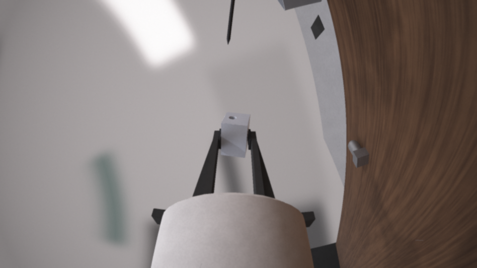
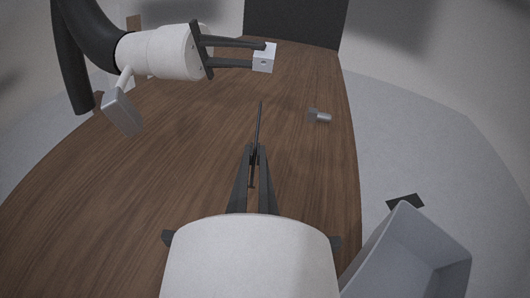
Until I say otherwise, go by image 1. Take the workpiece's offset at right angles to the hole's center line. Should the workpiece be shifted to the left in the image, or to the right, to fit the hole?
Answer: It should be shifted to the right.

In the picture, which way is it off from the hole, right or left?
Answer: left

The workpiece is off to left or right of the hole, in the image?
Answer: Left

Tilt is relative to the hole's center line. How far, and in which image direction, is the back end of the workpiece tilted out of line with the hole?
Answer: 3.6° to the right

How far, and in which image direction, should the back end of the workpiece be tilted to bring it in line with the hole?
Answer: 3.6° to the left

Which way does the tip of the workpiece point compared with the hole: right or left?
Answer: Left

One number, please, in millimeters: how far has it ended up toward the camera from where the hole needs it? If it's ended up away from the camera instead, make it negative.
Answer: -5.6 mm

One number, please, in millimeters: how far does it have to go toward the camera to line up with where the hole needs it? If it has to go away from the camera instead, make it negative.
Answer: +5.6 mm
